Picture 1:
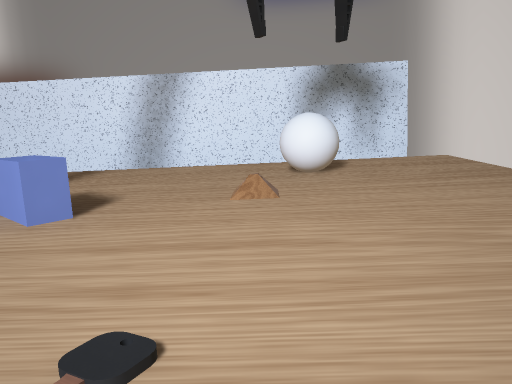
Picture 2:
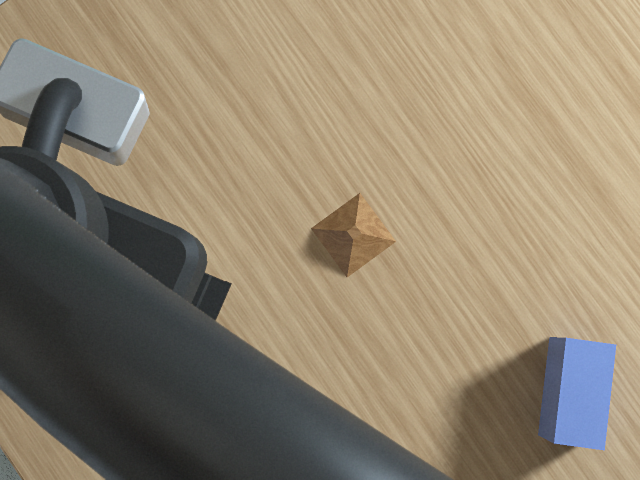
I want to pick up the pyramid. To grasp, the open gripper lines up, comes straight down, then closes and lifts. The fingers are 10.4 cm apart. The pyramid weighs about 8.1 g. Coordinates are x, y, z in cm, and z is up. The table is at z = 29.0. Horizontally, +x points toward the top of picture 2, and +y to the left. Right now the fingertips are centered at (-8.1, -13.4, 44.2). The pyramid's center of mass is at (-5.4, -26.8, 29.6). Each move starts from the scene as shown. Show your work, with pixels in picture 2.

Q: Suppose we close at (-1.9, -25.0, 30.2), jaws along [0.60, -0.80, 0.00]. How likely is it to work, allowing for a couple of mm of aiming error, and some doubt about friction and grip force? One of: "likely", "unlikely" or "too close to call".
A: Open fingertips: (266, 228) and (388, 136)
Their height above the table: 1.2 cm
Way in: clear.
Between the pads: nothing. They close 2.1 cm to the side of it.
Answer: unlikely

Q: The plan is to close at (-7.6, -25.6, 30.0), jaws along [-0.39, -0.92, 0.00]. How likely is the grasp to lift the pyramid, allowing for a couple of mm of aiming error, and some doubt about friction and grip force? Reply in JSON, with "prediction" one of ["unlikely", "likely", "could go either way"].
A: Open fingertips: (266, 235) and (407, 295)
Their height above the table: 1.0 cm
Way in: clear.
Between the pads: nothing. They close 0.2 cm short of it.
Answer: {"prediction": "unlikely"}
